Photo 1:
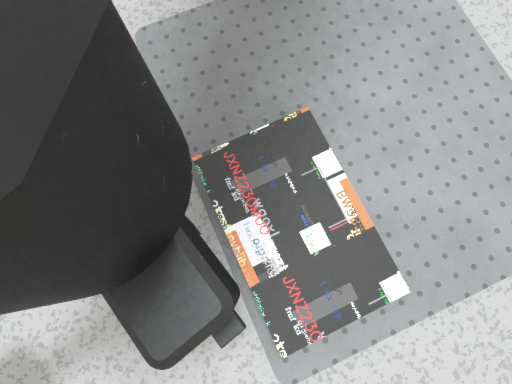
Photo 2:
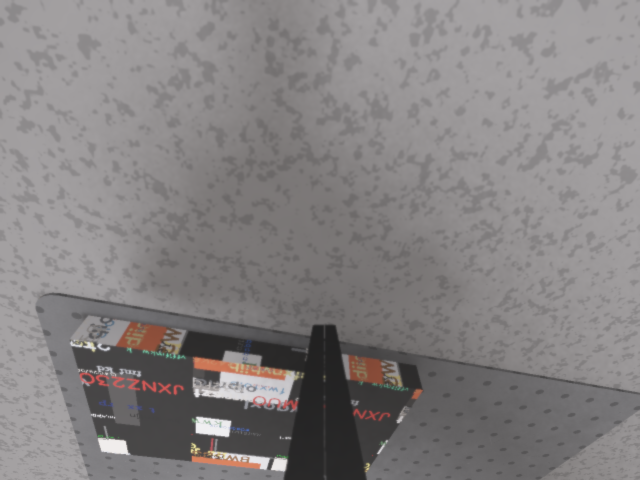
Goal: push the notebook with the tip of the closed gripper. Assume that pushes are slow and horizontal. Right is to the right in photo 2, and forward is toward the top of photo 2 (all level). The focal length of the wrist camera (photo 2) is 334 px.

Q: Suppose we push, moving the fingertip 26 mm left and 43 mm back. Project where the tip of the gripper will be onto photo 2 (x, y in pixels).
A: [269, 391]

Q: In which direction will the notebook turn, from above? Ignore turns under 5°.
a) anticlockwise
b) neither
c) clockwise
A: b

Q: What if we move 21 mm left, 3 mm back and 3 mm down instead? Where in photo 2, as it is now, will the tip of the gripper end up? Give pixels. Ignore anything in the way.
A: [274, 331]

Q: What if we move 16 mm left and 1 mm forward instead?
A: [285, 329]

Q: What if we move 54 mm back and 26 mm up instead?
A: [323, 461]
